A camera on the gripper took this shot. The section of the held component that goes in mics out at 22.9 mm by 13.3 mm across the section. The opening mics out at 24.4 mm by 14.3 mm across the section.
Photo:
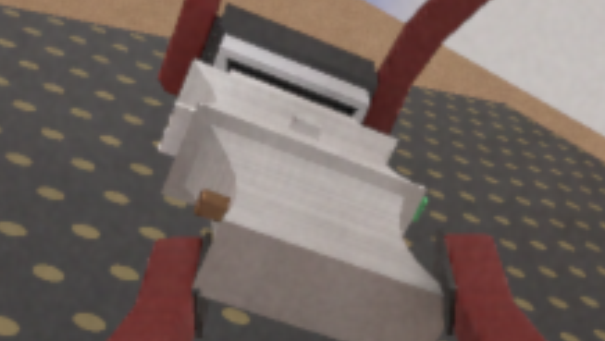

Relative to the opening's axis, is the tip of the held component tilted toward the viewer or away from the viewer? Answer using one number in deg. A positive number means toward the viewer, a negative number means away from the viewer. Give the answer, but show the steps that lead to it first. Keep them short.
Tip at (277, 128)
50 mm back along its center line: (317, 261)
If it were straight, that would be at (264, 266)
The difference has a component of 8.5 px toward the viewer
At about 6.95 px/mm, that's 8.5 / 6.95 = 1.2 mm
Its tail end leans asin(1.2 / 50) = 1° that way, so its tip points away from the viewer
Final answer: -1

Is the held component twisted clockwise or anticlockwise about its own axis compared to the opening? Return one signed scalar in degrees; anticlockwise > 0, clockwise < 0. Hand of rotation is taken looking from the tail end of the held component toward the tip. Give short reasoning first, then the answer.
Across its tip, its midline runs from (219, 105) to (334, 149)
Matched to the opening, that would run from (218, 108) to (334, 147)
So it's rolled about 2° clockwise
Final answer: -2

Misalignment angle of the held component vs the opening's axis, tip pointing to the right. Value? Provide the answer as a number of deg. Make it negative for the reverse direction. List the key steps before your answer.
Tip at (277, 128)
50 mm back along its center line: (317, 261)
If it were straight, that would be at (264, 266)
The difference has a component of 52.1 px to the right
At about 7.87 px/mm, that's 52.1 / 7.87 = 6.6 mm
Its tail end leans asin(6.6 / 50) = 8° that way, so its tip points to the left
Final answer: -8

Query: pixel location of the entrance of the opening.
(278, 120)

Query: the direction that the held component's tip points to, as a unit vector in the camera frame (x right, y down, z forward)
[-0.14, -0.46, 0.87]

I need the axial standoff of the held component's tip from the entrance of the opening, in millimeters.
4.4

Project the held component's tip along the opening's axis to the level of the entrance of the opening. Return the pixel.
(278, 119)
